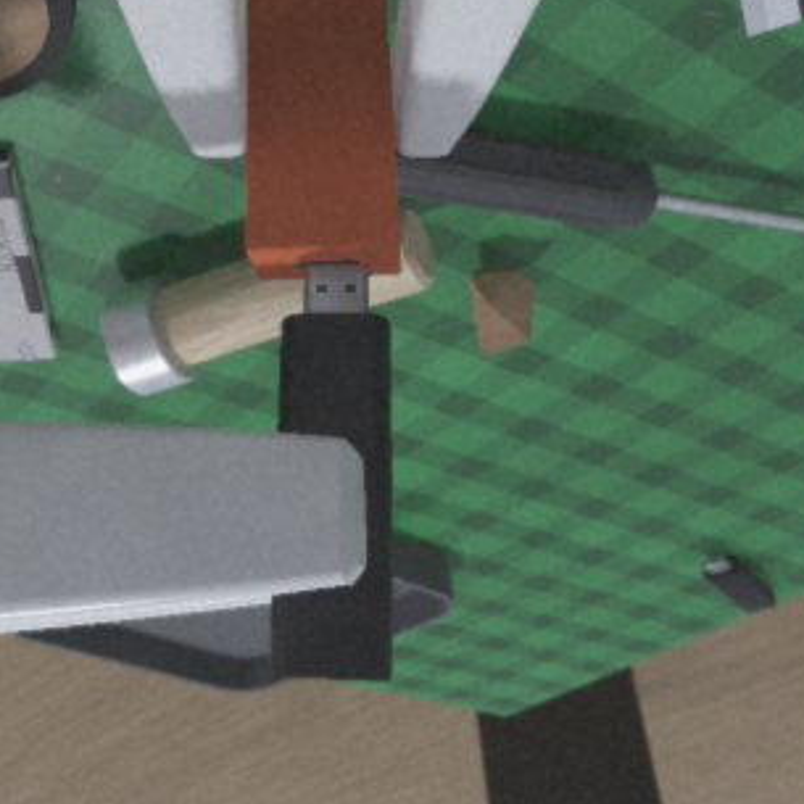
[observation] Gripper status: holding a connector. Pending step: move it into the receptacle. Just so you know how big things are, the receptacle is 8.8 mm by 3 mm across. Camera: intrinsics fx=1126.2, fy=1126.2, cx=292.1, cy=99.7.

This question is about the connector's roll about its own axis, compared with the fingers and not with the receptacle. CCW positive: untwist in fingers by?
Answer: +9.0°

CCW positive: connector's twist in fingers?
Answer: -9.0°

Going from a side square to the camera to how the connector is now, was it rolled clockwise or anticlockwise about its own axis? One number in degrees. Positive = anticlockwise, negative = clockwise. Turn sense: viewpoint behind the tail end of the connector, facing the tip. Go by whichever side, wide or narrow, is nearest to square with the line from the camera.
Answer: 4.3

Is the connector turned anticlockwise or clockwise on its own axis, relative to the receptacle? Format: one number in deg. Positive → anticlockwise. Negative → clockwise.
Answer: 0.7

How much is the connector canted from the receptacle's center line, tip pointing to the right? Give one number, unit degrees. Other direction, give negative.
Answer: 2.5

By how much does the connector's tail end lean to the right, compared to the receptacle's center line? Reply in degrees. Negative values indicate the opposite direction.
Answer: -2.5

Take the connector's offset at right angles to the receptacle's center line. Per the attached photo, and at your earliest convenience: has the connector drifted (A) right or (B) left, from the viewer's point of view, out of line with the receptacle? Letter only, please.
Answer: A

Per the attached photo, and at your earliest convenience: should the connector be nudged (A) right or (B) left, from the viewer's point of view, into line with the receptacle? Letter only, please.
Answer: B
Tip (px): x=336, y=266
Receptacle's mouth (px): x=326, y=264
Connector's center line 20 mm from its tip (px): x=334, y=427
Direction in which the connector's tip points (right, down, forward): [0.03, -0.89, 0.45]

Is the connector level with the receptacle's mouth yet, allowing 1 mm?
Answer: Yes
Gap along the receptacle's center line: 0.3 mm
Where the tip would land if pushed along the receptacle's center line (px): x=336, y=263
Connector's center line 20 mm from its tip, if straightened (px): x=341, y=428
